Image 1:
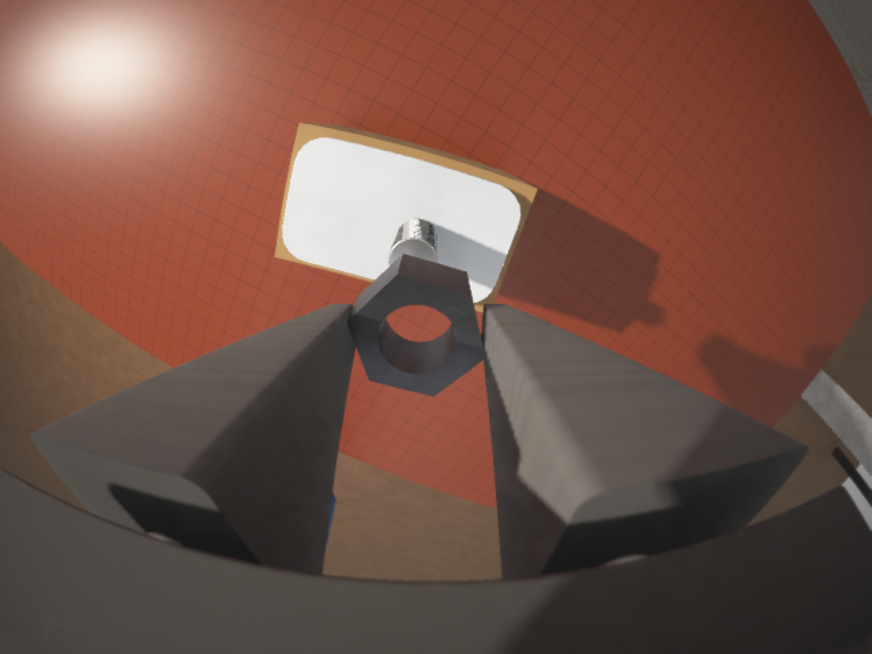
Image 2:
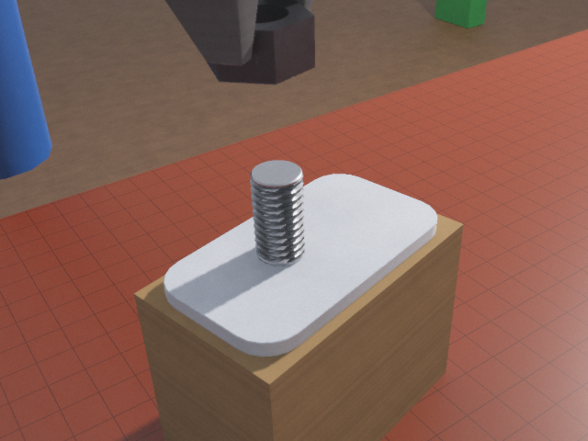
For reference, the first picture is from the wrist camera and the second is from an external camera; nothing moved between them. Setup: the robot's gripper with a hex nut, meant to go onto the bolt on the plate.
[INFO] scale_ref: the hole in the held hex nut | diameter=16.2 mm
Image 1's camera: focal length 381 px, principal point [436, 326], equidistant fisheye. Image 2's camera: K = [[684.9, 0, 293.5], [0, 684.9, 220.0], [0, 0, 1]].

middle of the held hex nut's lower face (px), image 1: [419, 311]
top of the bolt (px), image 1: [412, 261]
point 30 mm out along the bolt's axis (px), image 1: [405, 301]
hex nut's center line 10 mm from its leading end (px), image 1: [417, 332]
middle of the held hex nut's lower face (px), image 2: [260, 65]
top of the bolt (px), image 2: [276, 171]
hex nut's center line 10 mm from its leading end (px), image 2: [257, 27]
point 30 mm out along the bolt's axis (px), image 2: [270, 74]
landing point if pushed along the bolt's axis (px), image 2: [267, 176]
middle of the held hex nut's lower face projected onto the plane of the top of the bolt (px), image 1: [423, 265]

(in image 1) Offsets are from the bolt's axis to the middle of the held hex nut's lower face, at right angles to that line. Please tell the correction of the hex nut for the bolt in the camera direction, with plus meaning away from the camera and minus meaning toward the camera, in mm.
-0.7 mm

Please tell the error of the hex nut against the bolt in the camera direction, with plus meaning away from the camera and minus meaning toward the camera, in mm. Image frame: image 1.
+0.7 mm

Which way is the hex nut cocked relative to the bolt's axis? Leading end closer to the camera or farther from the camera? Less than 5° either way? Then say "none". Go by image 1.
none

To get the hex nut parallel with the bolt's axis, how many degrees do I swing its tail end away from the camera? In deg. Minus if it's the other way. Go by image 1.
0

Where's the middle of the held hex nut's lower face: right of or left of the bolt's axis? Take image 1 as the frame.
right

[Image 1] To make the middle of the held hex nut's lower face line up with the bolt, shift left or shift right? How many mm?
3.6 mm left
